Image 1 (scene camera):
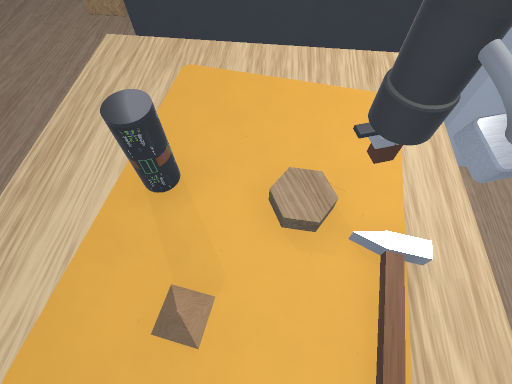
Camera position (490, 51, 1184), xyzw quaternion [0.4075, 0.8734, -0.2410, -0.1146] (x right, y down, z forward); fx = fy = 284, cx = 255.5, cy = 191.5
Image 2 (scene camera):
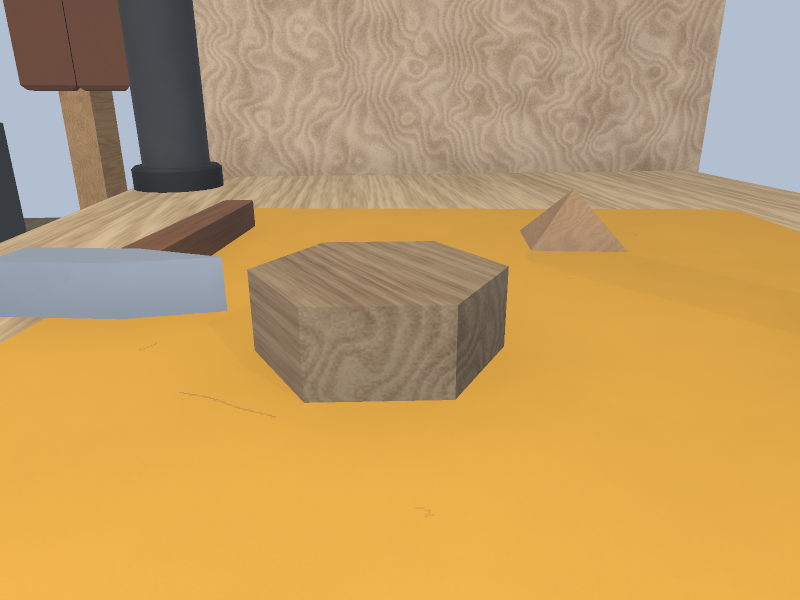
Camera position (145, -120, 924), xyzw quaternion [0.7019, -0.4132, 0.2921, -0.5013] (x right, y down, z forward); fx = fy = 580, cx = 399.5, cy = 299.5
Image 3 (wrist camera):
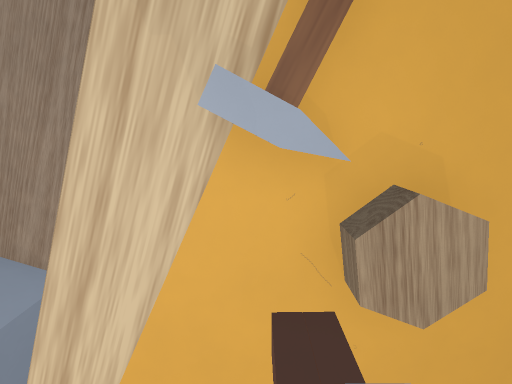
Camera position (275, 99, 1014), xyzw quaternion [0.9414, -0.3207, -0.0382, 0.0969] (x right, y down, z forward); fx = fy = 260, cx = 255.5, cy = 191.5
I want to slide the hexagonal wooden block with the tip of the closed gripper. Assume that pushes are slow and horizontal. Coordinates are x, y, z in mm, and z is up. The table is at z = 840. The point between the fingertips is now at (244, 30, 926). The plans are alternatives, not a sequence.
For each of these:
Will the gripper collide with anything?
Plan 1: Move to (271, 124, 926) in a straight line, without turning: No.
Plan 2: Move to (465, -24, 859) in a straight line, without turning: No.
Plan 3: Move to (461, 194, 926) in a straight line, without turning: No.
